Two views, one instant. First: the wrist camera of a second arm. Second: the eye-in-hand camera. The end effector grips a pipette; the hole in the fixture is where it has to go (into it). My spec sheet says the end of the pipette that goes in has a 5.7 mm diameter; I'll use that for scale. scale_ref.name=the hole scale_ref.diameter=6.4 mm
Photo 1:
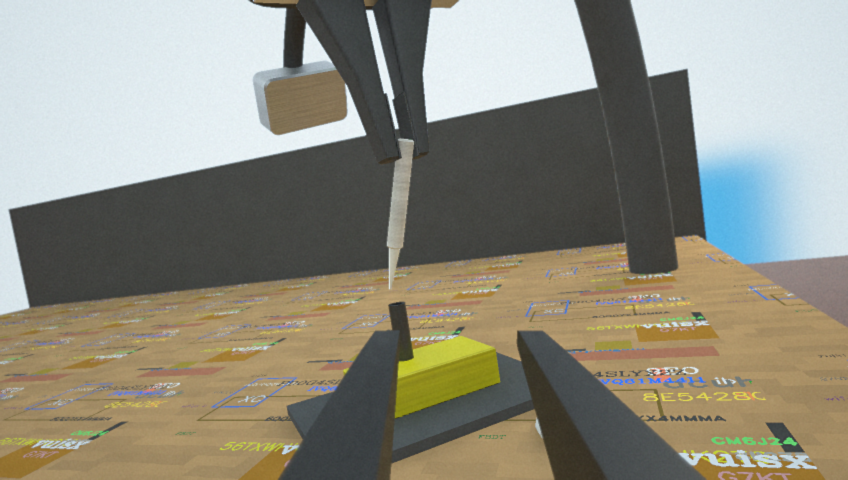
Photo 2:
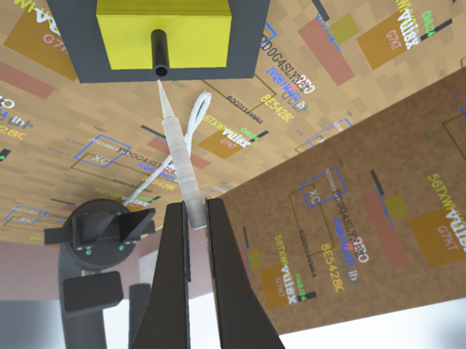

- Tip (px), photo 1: (390, 289)
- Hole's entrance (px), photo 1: (396, 303)
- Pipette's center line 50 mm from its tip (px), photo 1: (400, 195)
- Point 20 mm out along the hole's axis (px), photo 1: (390, 266)
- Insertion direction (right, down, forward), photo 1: [0.15, 0.99, 0.07]
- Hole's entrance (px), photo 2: (161, 71)
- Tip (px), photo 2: (158, 80)
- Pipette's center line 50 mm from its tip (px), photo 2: (184, 170)
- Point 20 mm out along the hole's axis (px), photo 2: (163, 99)
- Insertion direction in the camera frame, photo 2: [-0.17, -0.85, 0.49]
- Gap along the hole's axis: 0.0081 m
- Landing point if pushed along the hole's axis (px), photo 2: (157, 69)
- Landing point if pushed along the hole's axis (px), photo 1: (392, 304)
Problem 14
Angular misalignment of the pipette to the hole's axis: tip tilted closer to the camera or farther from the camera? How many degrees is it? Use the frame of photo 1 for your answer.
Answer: Farther, 10.0 deg
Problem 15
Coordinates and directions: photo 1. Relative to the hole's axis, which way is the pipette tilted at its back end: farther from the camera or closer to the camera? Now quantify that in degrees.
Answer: Closer, 10.0 deg
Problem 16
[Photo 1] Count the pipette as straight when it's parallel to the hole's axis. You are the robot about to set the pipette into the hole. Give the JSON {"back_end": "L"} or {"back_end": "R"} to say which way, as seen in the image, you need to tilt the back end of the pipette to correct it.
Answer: {"back_end": "L"}
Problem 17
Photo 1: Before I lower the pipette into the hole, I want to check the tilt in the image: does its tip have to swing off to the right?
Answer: Yes
